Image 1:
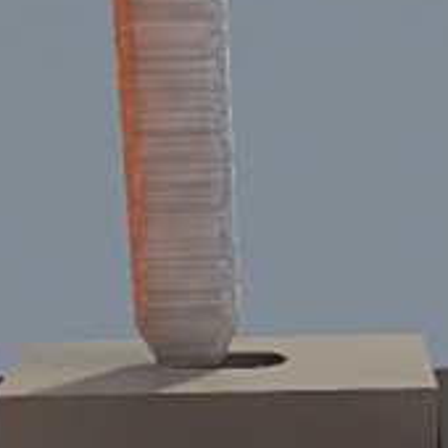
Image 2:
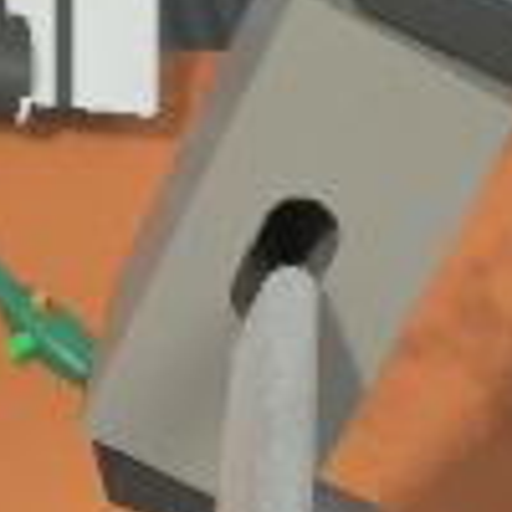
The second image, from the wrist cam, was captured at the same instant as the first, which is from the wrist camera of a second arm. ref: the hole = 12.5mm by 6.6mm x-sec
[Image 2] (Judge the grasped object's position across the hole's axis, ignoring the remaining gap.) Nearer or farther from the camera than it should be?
farther
